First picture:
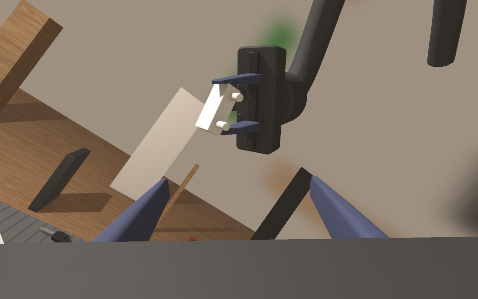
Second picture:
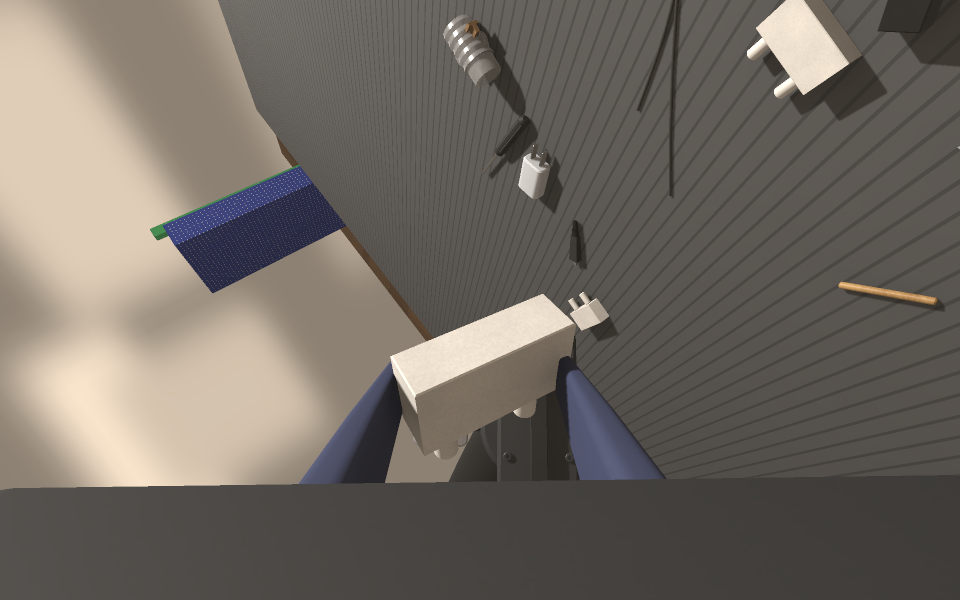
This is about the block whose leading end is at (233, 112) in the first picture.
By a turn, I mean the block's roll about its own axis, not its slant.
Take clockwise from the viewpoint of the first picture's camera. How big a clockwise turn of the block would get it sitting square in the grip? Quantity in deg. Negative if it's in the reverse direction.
-30
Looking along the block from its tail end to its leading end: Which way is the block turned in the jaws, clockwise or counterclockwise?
counterclockwise
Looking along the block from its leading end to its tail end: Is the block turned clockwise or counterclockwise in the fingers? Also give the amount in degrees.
30° clockwise
